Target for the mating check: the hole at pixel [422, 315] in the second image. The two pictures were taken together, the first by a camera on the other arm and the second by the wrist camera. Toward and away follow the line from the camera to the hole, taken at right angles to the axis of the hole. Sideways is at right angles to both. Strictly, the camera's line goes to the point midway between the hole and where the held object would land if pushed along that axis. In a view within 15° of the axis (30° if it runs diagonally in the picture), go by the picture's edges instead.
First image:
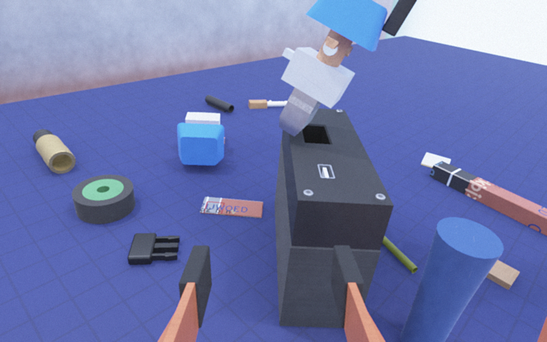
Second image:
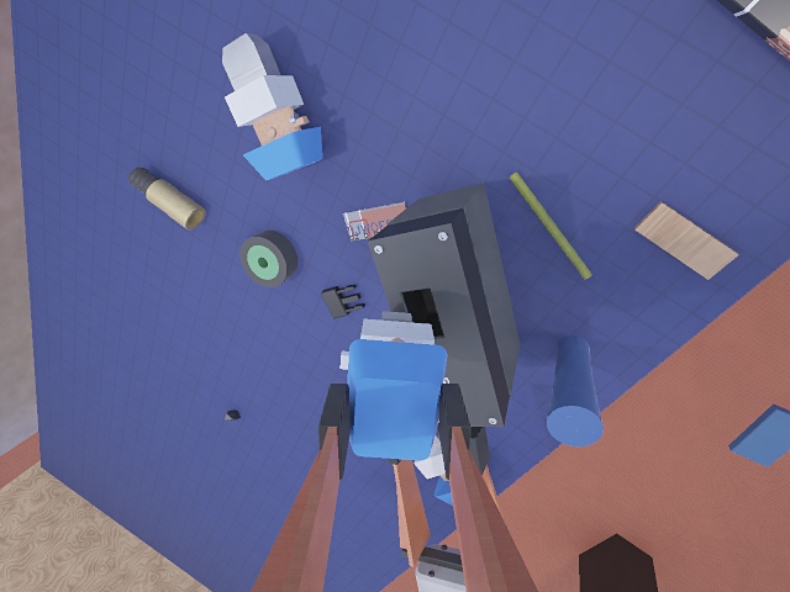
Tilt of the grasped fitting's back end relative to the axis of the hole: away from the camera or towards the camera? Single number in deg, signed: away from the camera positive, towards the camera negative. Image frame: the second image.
-17
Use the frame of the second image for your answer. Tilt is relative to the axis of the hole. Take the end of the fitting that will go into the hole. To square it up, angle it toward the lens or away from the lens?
Toward the lens
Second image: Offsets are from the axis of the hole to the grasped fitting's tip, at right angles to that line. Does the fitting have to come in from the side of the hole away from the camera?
Yes
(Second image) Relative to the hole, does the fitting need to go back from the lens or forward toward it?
Forward toward the lens, 16.2 mm.
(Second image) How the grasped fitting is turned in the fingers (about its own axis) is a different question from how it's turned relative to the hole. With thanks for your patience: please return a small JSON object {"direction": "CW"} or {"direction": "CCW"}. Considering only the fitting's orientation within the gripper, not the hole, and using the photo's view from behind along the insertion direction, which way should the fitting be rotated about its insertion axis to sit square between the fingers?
{"direction": "CCW"}
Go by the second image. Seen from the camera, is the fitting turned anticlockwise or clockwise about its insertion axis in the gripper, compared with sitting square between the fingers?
Clockwise
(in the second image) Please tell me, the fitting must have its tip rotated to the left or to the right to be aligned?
To the right.
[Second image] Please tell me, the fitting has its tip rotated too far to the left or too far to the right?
Too far to the left.
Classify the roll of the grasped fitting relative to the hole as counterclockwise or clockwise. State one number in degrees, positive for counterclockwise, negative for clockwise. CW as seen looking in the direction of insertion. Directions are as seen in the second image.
-22
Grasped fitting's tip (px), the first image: [290, 128]
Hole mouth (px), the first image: [315, 133]
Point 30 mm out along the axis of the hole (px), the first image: [321, 90]
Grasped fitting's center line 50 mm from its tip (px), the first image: [329, 57]
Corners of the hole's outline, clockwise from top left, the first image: [301, 123], [324, 125], [330, 143], [305, 142]
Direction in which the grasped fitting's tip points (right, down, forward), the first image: [-0.44, 0.79, 0.43]
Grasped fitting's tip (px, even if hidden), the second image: [394, 330]
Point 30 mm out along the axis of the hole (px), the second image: [404, 343]
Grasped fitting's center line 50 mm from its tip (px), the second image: [394, 374]
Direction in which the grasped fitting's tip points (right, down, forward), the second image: [0.00, -0.33, 0.94]
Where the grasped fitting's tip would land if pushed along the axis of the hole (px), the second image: [397, 326]
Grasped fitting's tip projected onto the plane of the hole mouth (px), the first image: [290, 134]
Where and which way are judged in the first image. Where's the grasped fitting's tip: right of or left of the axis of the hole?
Left
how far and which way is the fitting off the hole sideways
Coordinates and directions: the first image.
16.4 mm left
